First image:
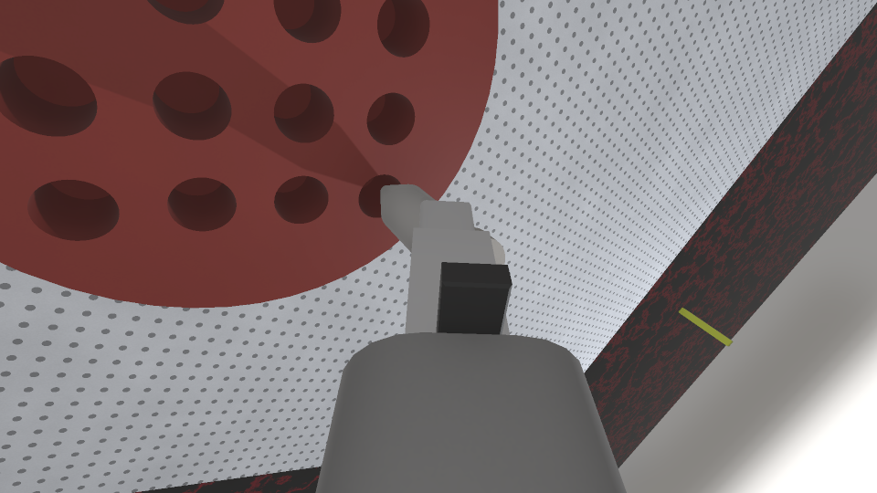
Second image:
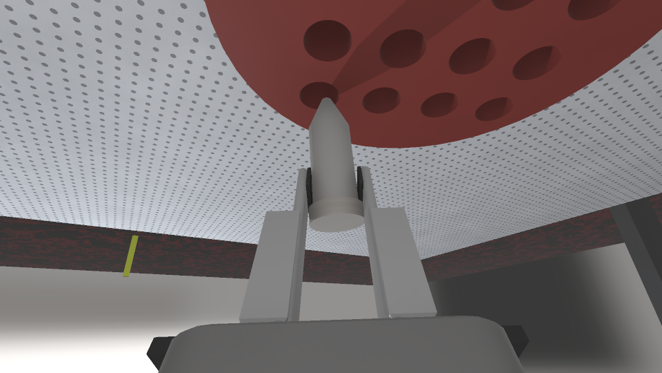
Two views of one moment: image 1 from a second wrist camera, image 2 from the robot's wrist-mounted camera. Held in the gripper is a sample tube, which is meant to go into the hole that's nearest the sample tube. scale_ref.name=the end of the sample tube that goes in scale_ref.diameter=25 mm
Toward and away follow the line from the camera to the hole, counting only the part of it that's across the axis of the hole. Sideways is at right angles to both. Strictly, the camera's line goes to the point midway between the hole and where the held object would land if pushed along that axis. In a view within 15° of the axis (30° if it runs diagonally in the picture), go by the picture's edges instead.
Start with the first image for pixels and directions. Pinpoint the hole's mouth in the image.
(381, 196)

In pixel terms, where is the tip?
(385, 190)

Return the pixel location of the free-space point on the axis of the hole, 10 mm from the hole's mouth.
(388, 205)

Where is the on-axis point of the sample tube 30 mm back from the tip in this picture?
(411, 214)

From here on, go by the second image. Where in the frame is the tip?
(326, 100)

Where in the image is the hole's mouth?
(319, 96)

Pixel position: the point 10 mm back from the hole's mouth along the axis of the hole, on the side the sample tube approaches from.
(319, 108)

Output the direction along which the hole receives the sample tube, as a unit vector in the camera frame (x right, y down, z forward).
[-0.04, -0.90, 0.43]

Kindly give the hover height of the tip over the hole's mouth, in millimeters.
2.3 mm

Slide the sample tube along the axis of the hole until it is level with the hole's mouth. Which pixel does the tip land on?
(326, 98)

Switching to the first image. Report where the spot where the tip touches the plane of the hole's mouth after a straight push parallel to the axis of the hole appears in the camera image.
(384, 189)

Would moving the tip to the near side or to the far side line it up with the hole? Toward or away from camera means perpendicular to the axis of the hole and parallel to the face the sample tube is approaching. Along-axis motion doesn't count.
far side

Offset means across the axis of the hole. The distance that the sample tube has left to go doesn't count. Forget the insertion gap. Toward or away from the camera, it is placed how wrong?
Too much toward the camera

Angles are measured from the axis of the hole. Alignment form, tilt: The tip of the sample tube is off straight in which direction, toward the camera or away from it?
The tip is off straight by 2.1° away from the camera.

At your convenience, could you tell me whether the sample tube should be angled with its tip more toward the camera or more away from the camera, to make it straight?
Toward
